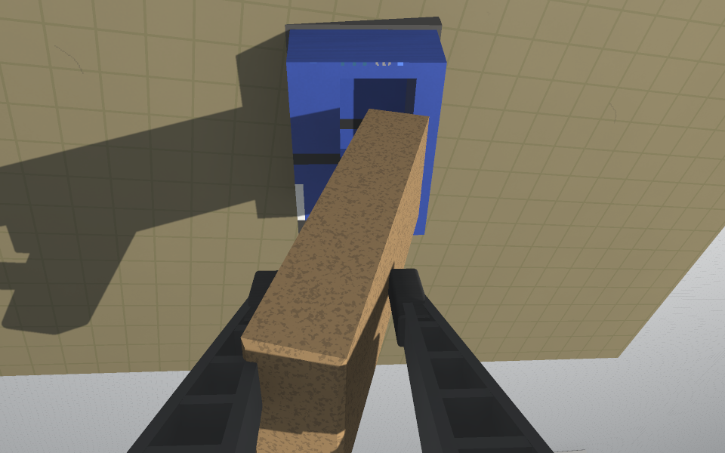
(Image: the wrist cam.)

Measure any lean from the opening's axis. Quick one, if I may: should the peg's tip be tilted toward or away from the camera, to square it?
Toward

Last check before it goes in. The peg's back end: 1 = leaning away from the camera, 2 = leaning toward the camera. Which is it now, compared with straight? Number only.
2

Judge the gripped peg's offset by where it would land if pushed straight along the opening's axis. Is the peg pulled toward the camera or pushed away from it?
pushed

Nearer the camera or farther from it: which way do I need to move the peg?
Nearer the camera.

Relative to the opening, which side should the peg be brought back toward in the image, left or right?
Left

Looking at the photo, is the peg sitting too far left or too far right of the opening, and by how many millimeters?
Too far right, 5.9 mm

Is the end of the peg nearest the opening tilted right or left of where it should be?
right

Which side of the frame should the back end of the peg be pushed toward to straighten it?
Right

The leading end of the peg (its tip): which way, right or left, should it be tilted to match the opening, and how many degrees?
Left, 14°
